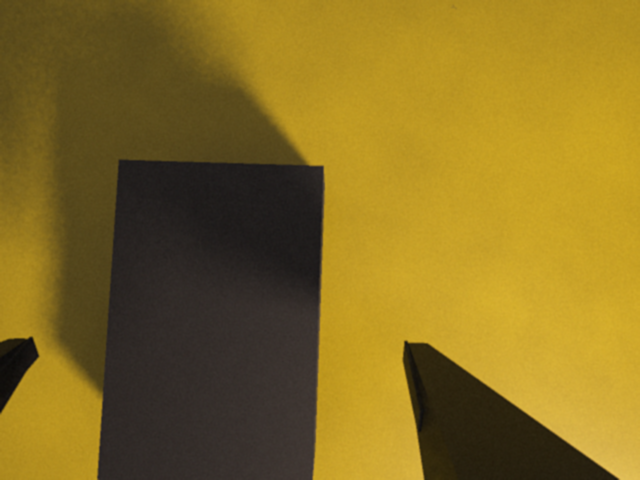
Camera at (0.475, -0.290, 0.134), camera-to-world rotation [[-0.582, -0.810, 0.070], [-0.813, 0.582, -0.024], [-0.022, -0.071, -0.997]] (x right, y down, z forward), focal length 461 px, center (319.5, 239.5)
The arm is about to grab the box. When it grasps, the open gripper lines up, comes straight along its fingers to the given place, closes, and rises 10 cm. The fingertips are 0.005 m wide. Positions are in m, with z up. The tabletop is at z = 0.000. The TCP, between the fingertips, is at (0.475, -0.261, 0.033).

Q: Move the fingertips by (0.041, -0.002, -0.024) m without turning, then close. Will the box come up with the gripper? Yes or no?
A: No

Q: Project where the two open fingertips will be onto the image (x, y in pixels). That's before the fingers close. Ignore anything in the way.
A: (18, 207) and (305, 208)

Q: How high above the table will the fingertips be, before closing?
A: 0.009 m

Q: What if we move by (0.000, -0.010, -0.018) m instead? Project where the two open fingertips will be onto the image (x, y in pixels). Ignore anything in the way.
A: (110, 313) and (422, 316)

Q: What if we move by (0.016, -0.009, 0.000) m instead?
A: (30, 264) and (391, 266)

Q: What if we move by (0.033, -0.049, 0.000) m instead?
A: (137, 98) and (492, 98)

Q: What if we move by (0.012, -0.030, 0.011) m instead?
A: (91, 217) and (499, 219)

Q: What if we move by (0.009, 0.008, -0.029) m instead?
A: (59, 321) and (343, 324)
